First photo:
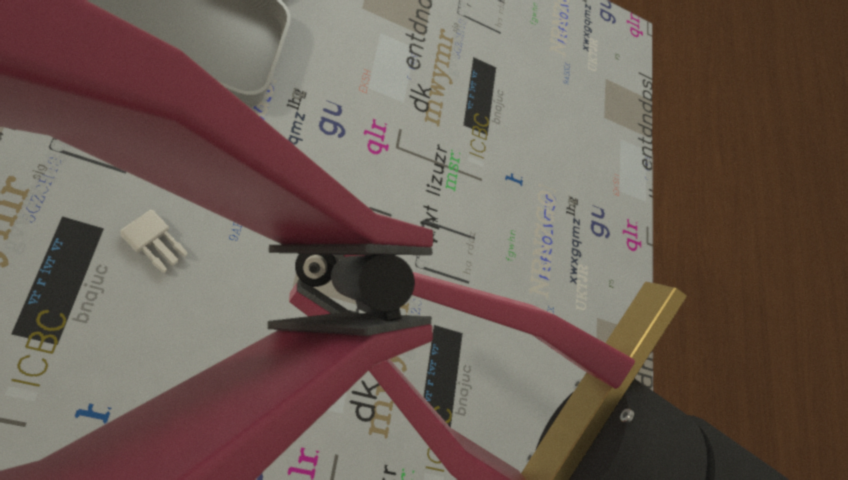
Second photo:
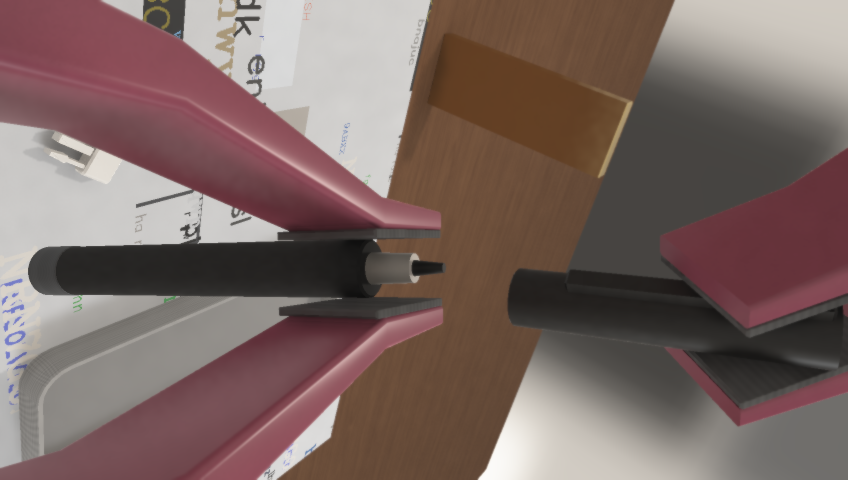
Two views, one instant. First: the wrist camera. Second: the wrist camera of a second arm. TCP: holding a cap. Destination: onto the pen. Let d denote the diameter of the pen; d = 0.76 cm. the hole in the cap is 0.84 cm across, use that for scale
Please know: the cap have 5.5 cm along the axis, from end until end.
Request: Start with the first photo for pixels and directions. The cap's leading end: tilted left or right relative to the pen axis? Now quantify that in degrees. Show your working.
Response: Leading end at [351, 276]
50 mm back along its center line: [382, 281]
If it were straight, that would be at [354, 291]
The difference has a component of 28.7 px right
At about 4.79 px/mm, that's 28.7 / 4.79 = 6.0 mm
Its back end leans asin(6.0 / 50) = 7° that way, so its leading end points left
Answer: Left, 7 degrees

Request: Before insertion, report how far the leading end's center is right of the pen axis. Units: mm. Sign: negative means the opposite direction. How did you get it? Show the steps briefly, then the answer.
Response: Leading end at [351, 276], pen at [313, 269]
Gap along the axis ≈ 19.2 mm
Pushed straight on, it lands at [350, 272]
Its miss has a component of 37.6 px right
Scale that way ≈ 3.24 px/mm
Offset = 37.6 / 3.24 = 11.6 mm
Answer: 11.6

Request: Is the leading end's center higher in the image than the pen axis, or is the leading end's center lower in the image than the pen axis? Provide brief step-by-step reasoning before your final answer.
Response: Leading end at [351, 276], pen at [313, 269]
Gap along the axis ≈ 19.2 mm
Pushed straight on, it lands at [350, 272]
Its miss has a component of 4.0 px down in the image
Scale that way ≈ 3.21 px/mm
Offset = 4.0 / 3.21 = 1.2 mm
Answer: Lower

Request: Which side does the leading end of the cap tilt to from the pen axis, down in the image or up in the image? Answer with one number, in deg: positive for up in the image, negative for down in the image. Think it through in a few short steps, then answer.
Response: Leading end at [351, 276]
50 mm back along its center line: [382, 281]
If it were straight, that would be at [354, 291]
The difference has a component of 9.2 px up in the image
At about 4.78 px/mm, that's 9.2 / 4.78 = 1.9 mm
Its back end leans asin(1.9 / 50) = 2° that way, so its leading end points down in the image
Answer: -2
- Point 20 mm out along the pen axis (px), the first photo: [309, 272]
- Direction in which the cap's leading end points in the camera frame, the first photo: [-0.24, 0.03, 0.97]
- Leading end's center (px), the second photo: [516, 296]
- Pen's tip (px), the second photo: [444, 267]
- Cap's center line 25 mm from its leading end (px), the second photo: [646, 312]
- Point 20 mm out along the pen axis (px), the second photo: [531, 267]
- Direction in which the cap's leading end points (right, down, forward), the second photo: [-0.89, -0.08, 0.44]
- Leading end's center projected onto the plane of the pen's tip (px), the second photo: [427, 295]
